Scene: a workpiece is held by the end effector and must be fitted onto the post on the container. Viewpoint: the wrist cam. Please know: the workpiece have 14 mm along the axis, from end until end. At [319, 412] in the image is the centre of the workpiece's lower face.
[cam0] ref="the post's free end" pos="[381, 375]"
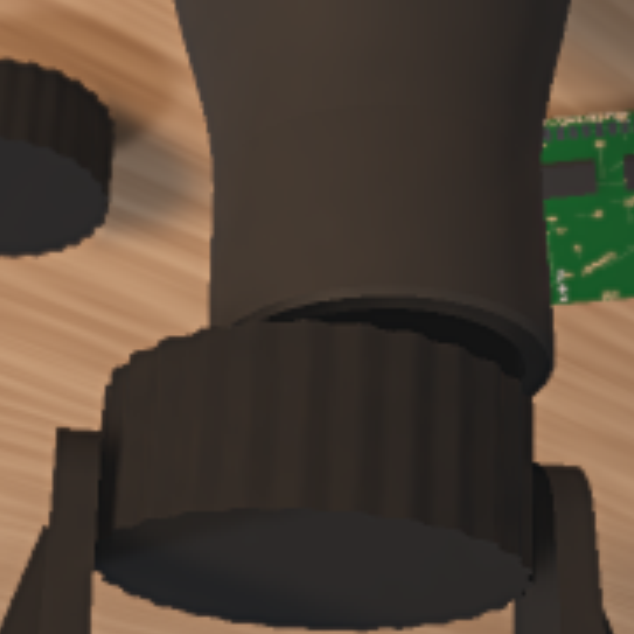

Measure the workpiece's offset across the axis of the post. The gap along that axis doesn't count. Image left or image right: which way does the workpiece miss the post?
Image left

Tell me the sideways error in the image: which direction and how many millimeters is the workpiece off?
Left, 5.1 mm

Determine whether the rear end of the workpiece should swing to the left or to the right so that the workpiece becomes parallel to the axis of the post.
Right

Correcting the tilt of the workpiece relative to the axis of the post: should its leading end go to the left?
Yes

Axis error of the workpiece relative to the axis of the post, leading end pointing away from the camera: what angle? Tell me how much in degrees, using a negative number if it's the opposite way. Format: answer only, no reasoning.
-2.1

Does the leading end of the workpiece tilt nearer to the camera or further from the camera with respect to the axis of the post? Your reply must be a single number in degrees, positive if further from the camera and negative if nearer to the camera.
-2.1
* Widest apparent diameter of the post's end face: 335 px
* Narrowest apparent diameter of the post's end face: 145 px
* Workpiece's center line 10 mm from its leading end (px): [312, 529]
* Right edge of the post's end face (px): [548, 374]
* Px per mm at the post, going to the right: 12.1
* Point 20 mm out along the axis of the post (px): [385, 609]
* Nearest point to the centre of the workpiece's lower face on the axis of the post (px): [382, 415]
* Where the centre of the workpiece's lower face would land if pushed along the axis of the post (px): [319, 372]
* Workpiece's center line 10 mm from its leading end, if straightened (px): [319, 528]
